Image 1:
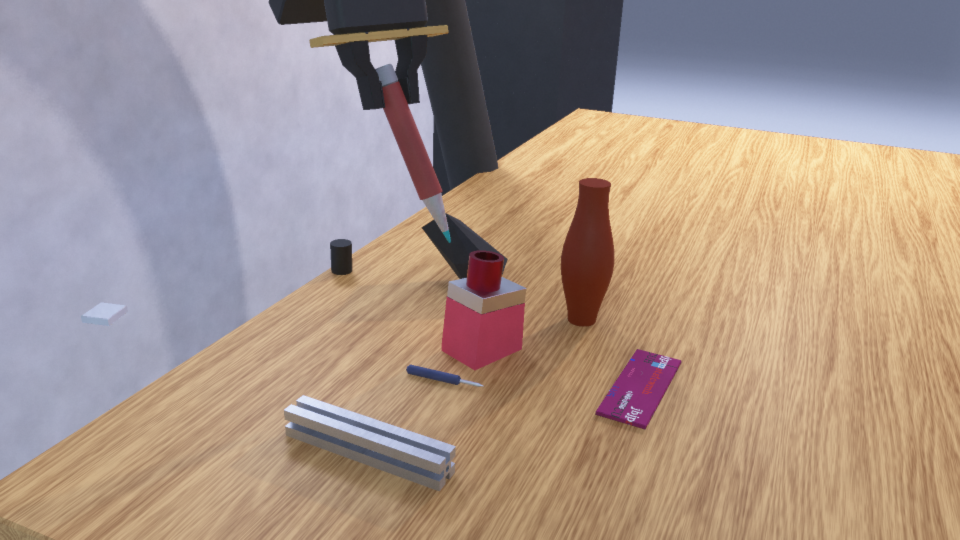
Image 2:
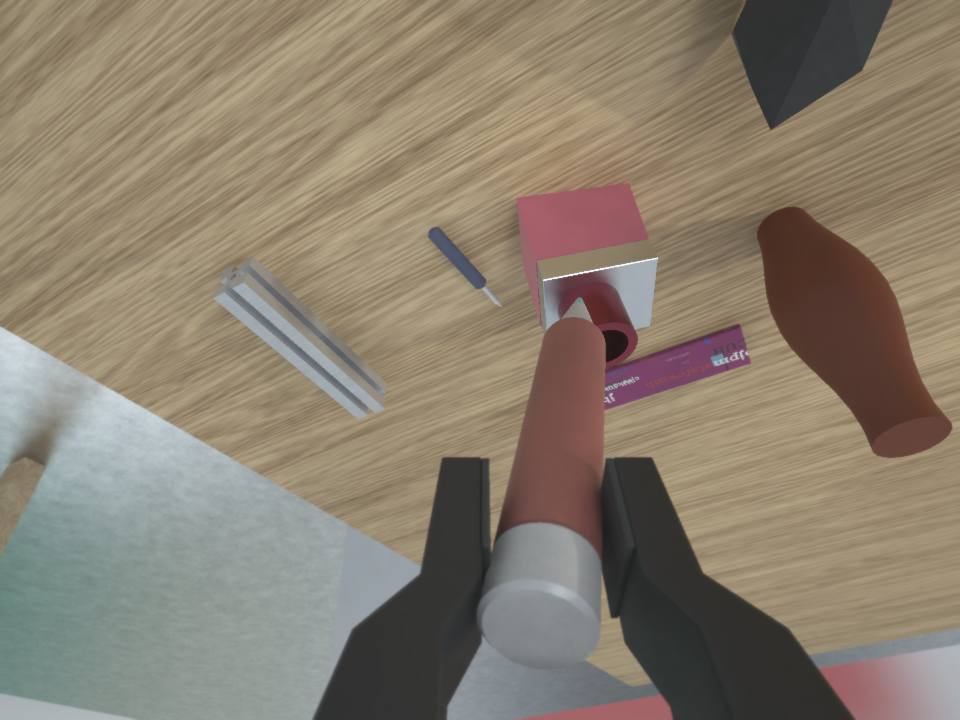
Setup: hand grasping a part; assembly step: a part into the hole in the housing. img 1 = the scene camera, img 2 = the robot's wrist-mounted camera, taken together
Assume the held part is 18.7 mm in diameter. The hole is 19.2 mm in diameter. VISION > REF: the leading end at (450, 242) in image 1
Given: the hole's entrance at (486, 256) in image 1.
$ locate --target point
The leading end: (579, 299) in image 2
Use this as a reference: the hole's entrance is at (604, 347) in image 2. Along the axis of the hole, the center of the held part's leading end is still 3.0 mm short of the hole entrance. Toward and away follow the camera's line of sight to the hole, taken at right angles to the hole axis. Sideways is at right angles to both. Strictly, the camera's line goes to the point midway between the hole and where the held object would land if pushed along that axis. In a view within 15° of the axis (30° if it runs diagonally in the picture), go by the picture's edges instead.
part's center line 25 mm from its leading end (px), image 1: (438, 212)
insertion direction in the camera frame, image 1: [-0.11, 0.94, 0.33]
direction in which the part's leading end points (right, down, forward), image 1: [0.36, 0.91, 0.21]
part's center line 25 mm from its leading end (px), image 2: (576, 327)
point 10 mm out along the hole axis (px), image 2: (611, 365)
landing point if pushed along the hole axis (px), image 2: (577, 294)
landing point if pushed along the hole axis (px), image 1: (449, 246)
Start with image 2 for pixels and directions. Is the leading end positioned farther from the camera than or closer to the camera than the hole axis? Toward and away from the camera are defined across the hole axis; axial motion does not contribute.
closer
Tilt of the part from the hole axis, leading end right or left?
right
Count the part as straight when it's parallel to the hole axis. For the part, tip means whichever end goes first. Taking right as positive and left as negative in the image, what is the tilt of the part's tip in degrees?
9°
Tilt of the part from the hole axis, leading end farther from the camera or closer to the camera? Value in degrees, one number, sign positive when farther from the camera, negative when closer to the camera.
+27
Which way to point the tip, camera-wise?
Toward the camera.
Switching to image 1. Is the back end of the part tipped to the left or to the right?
left
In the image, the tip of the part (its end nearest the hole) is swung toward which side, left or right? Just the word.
right
